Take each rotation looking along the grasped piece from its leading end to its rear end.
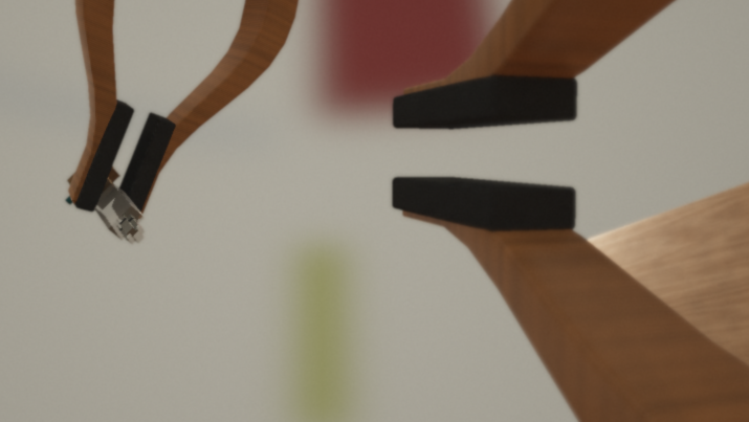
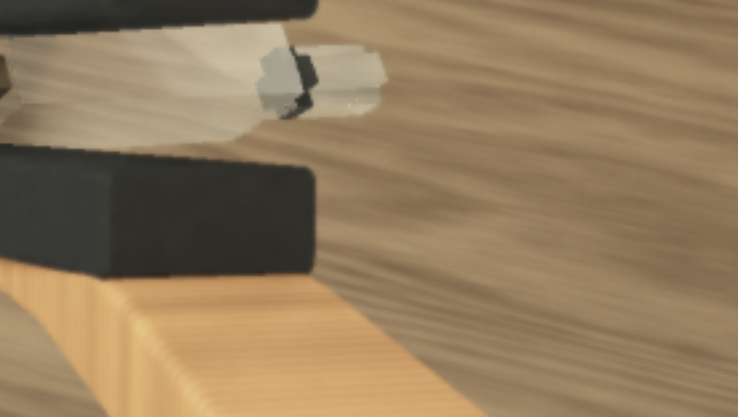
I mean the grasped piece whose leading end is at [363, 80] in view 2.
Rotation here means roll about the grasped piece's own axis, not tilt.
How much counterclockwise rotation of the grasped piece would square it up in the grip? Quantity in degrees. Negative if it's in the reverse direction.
25
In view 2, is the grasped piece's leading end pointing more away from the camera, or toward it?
Away
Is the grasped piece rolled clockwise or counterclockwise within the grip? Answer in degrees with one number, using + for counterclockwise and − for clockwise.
-25
